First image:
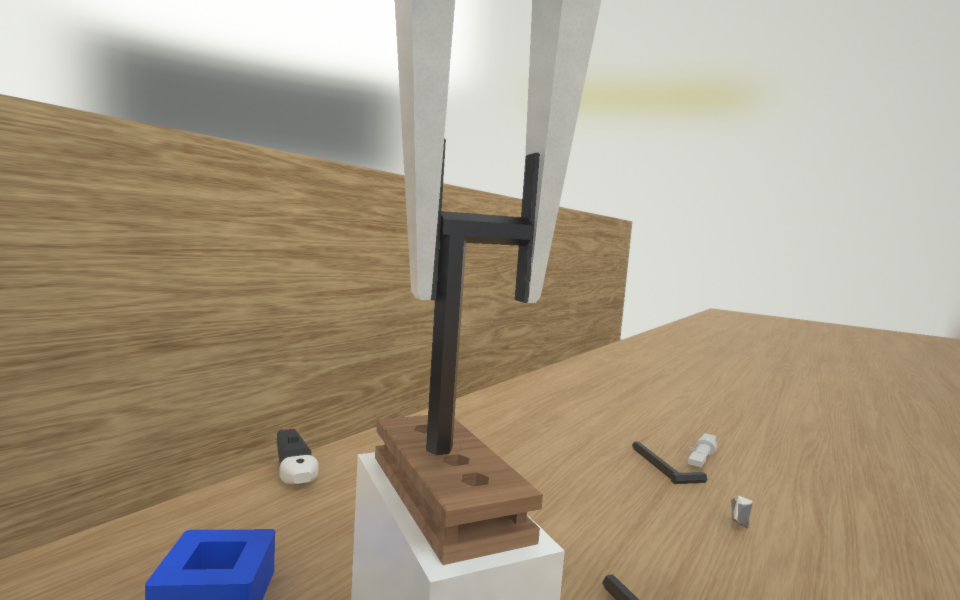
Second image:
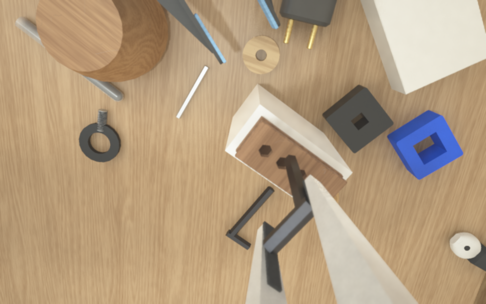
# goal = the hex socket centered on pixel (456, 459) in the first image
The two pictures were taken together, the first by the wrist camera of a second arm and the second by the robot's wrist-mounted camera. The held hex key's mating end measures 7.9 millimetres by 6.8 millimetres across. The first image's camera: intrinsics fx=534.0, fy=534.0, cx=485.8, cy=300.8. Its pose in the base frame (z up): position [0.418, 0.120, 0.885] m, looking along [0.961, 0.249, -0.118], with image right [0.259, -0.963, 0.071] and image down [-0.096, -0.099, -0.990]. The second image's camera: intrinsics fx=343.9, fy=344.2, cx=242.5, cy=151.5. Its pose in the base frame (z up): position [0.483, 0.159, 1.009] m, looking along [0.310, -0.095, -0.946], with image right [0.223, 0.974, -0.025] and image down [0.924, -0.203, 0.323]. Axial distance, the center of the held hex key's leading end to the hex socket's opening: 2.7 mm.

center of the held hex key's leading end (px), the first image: (439, 450)
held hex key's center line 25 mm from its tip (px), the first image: (444, 364)
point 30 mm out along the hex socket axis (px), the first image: (463, 356)
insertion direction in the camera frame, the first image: [-0.07, 0.99, 0.12]
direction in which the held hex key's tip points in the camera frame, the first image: [-0.07, 0.99, 0.15]
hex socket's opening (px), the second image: (282, 163)
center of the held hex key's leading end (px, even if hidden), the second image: (290, 160)
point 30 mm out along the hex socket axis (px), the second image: (288, 184)
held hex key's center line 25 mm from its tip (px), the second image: (295, 176)
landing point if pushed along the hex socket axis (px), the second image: (290, 158)
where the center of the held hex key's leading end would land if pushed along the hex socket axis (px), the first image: (438, 459)
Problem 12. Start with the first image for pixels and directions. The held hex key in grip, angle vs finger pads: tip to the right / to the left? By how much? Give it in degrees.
1° right
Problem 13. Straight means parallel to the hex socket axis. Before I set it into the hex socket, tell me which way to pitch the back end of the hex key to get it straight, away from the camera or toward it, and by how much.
Away from the camera by 2°
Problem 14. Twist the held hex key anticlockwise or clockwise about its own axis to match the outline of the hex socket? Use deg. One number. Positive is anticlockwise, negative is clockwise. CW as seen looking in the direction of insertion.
3
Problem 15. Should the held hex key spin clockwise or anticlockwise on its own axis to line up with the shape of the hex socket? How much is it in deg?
3° anticlockwise
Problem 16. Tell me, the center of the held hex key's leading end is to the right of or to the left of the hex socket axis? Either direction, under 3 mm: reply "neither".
left
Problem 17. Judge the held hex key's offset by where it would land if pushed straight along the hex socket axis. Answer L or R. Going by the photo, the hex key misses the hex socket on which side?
L
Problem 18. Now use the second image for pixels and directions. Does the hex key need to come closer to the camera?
No.
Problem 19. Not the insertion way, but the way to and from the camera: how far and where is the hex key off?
2 mm too close to the camera
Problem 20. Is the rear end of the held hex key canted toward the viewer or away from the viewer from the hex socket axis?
toward
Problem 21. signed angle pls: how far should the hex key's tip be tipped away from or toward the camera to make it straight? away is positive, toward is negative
-2°
